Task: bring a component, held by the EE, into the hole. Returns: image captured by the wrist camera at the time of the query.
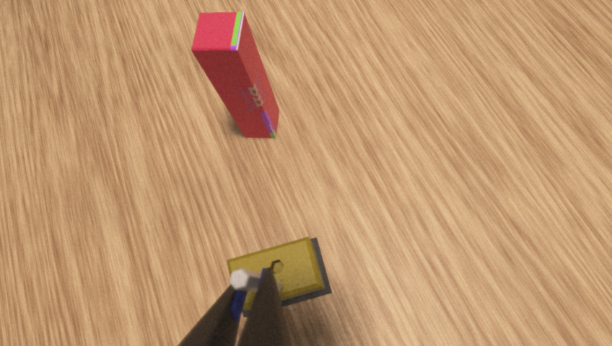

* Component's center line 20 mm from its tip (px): (261,283)
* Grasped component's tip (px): (274,285)

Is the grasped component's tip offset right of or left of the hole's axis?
Right

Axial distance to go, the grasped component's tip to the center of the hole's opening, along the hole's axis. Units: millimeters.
Unclear when looking along the axis: roughly 8 to 25 mm. A look from the side would settle it.

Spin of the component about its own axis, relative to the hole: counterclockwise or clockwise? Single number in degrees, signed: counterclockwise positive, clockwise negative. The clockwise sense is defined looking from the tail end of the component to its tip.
1.0
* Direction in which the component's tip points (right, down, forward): [0.15, 0.33, 0.93]
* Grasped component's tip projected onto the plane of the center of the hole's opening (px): (280,287)

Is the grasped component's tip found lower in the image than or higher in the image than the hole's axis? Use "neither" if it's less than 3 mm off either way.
Lower

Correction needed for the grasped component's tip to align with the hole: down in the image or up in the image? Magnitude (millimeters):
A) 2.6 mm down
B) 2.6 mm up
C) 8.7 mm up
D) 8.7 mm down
C
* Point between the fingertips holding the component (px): (256,276)
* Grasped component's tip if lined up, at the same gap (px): (270,263)
